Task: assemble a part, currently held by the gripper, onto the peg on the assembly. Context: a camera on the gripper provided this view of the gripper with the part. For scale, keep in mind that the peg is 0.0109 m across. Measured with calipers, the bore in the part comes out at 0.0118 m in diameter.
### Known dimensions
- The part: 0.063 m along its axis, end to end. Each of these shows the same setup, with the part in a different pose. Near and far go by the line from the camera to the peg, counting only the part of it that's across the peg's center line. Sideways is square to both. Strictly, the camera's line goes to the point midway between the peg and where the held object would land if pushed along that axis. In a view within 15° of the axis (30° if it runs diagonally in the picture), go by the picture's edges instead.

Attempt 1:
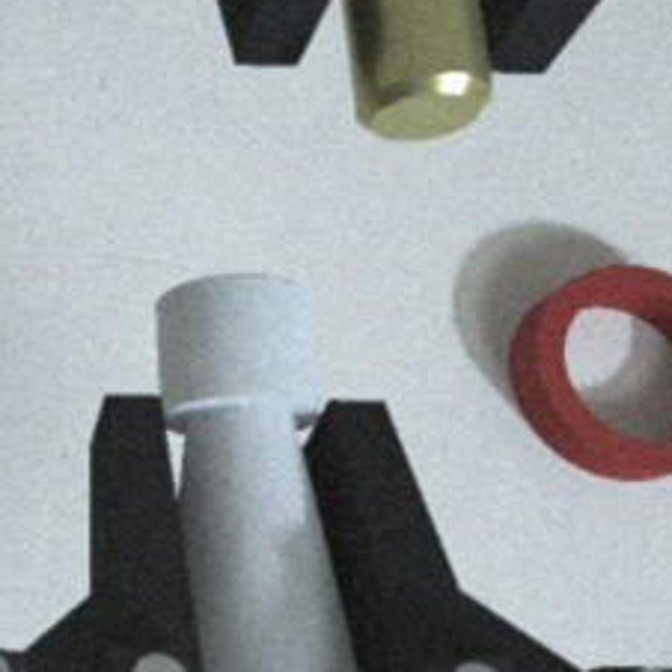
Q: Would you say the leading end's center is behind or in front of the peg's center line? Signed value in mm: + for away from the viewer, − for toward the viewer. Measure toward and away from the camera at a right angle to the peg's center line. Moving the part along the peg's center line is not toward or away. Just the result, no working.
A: 27.8

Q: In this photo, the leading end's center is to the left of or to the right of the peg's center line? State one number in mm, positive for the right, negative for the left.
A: -19.2

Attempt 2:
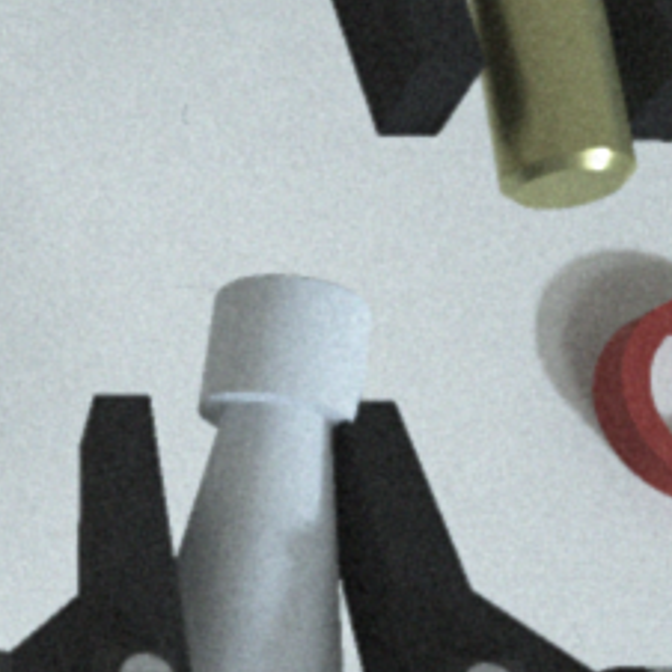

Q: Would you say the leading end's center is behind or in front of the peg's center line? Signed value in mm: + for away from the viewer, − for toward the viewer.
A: 16.6

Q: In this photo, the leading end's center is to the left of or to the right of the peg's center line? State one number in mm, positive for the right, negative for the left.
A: -26.0

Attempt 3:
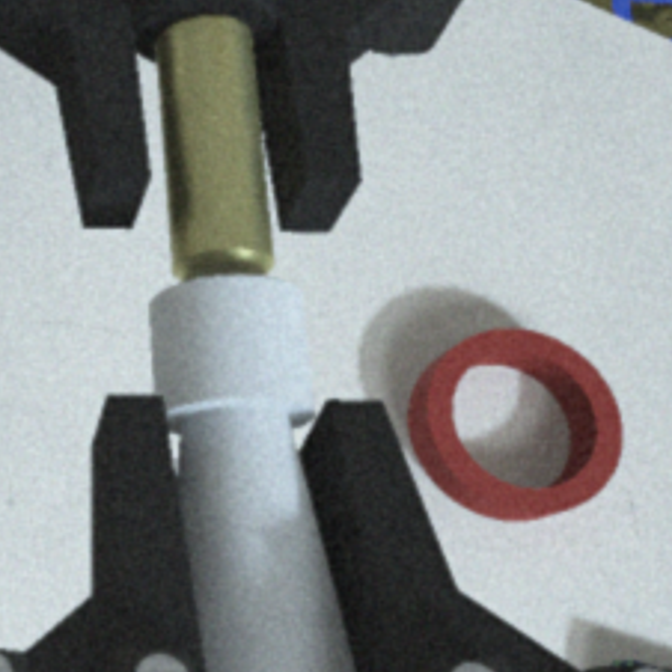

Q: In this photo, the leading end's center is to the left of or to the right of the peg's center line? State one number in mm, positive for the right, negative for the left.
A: -0.2

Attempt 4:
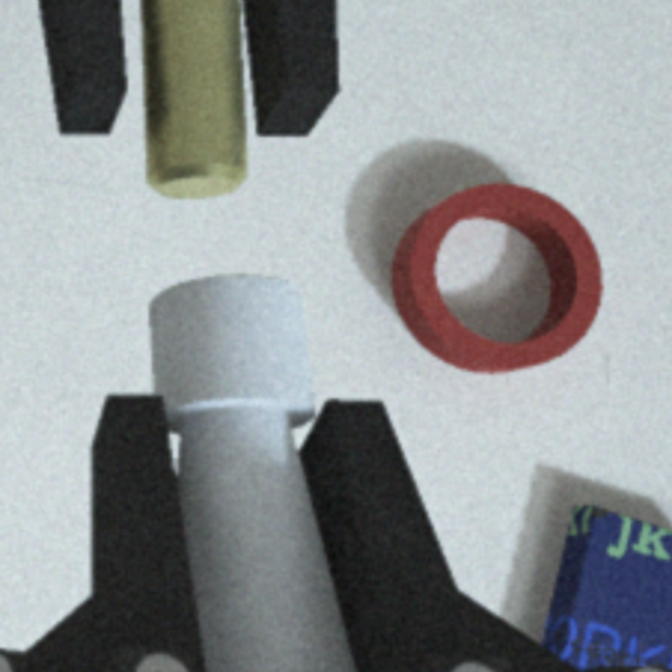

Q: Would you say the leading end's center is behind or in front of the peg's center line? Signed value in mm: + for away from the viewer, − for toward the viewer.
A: 1.4

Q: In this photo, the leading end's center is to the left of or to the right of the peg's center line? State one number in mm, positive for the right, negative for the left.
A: 2.2

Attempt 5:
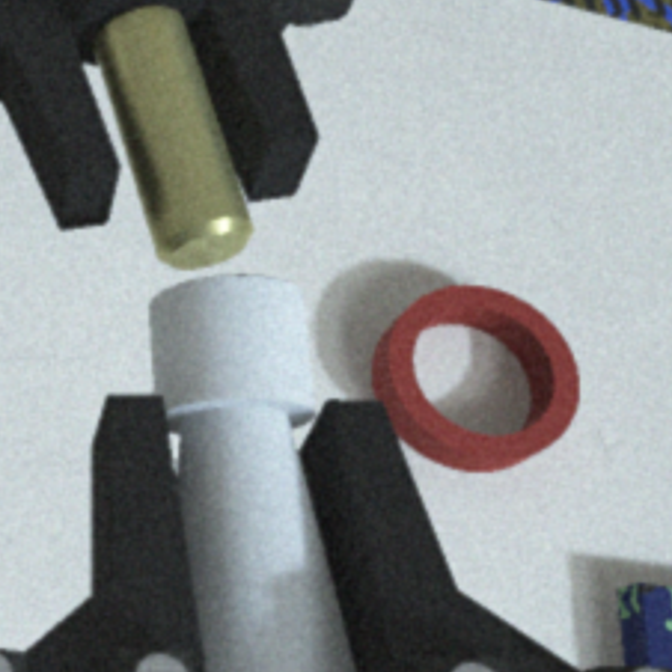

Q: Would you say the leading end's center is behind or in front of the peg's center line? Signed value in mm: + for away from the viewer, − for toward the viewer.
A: -0.4

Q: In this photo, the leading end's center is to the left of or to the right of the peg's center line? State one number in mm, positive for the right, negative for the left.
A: 0.0

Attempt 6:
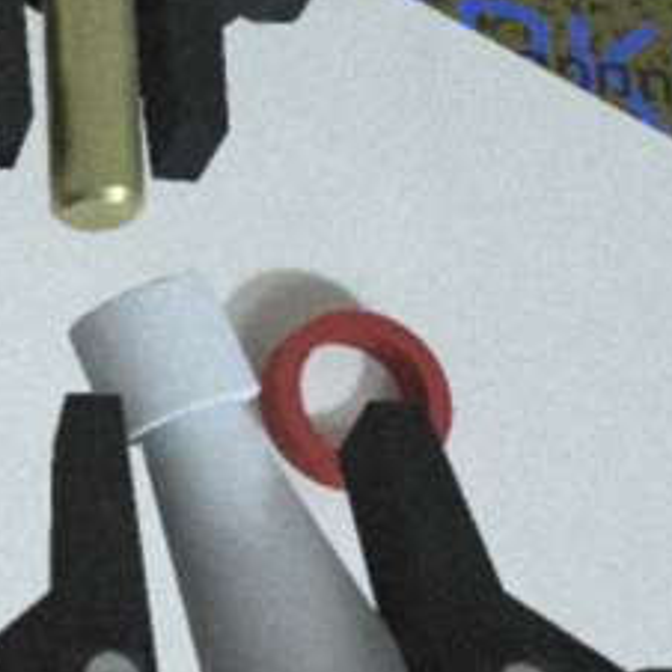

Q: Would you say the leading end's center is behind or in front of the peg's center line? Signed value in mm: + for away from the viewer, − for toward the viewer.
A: -2.5

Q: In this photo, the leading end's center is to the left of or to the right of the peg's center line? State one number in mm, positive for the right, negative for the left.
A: 3.6

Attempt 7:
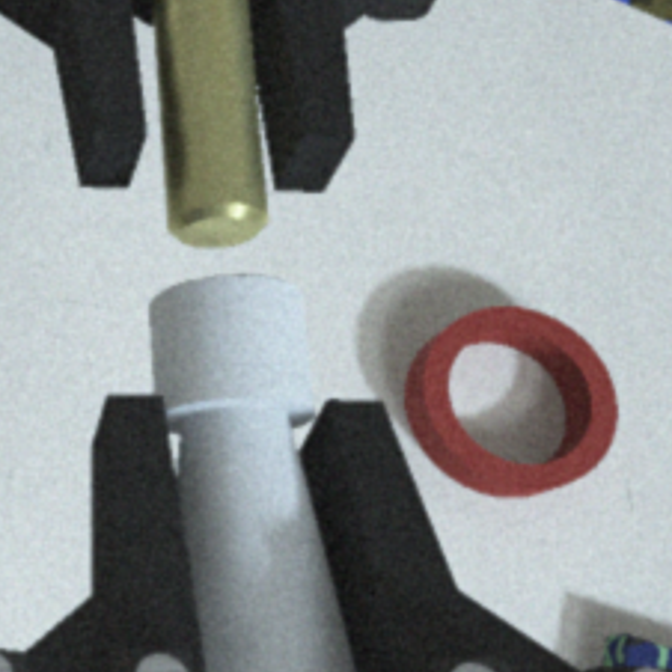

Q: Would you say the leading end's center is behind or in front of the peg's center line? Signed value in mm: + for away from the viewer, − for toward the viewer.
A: 0.0

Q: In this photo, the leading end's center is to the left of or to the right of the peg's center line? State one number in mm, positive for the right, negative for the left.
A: 0.0

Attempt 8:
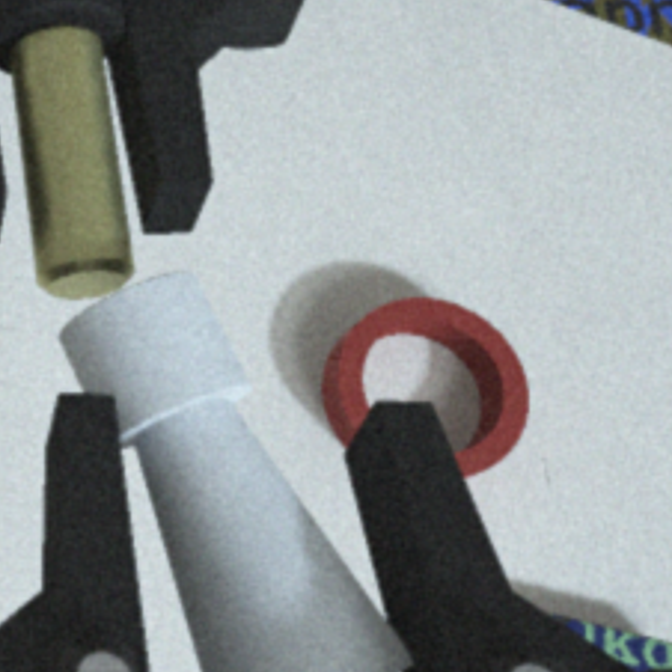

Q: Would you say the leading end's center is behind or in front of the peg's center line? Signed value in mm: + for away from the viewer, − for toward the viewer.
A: -0.9

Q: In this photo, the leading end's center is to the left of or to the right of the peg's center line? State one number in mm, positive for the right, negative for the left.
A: 3.8
